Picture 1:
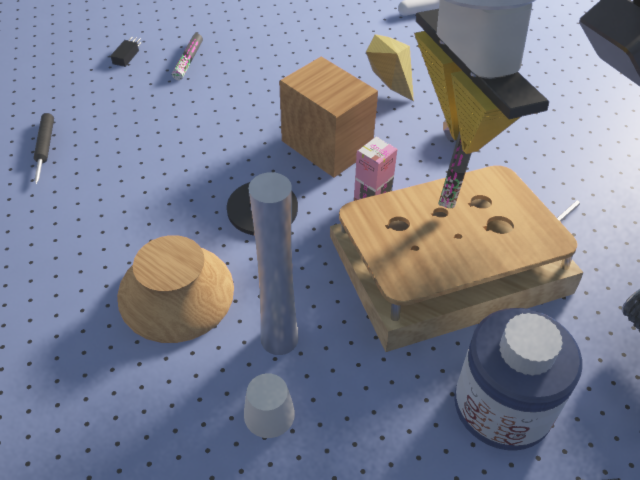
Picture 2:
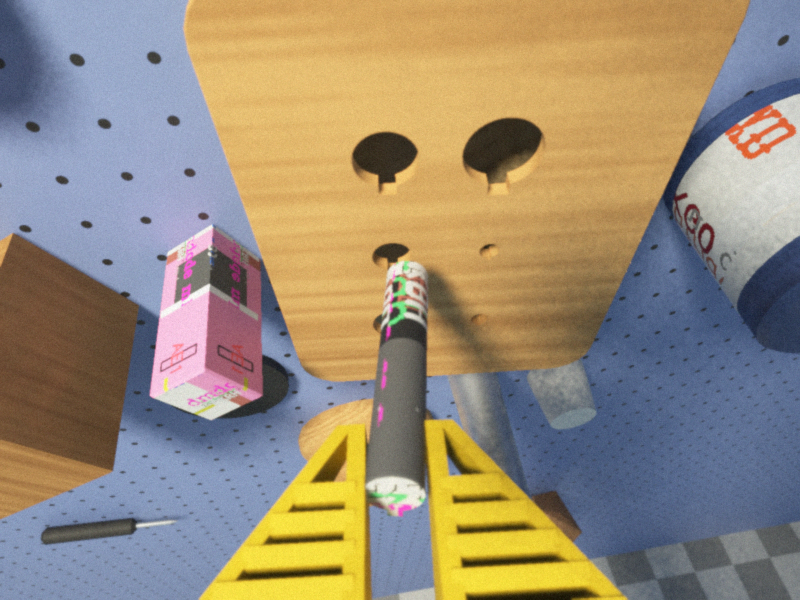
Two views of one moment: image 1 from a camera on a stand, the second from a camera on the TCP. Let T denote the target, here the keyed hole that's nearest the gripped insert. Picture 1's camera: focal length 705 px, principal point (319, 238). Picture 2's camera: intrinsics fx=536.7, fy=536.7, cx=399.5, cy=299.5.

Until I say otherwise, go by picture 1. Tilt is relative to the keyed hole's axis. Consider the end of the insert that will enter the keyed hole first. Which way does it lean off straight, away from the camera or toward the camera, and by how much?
Toward the camera, 11.5°
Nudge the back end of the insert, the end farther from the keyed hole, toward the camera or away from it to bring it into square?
Toward the camera
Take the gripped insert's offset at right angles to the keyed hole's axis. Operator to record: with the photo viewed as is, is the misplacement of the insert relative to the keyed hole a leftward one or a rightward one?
Rightward
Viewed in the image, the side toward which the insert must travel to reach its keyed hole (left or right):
Left
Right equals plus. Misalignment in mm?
3.3 mm
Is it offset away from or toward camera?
Toward
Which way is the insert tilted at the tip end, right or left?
Left
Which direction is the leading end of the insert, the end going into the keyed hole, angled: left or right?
left
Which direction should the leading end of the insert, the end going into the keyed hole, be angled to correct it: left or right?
right
